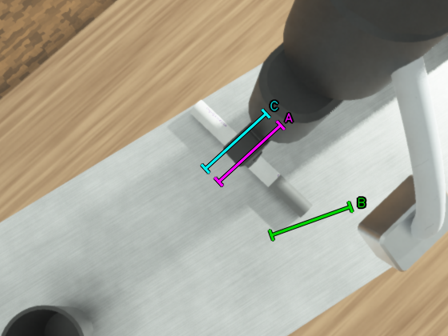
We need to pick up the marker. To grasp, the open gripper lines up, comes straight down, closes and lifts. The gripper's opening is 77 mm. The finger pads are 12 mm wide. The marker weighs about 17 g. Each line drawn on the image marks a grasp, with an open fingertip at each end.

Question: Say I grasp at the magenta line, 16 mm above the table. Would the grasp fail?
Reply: Yes.
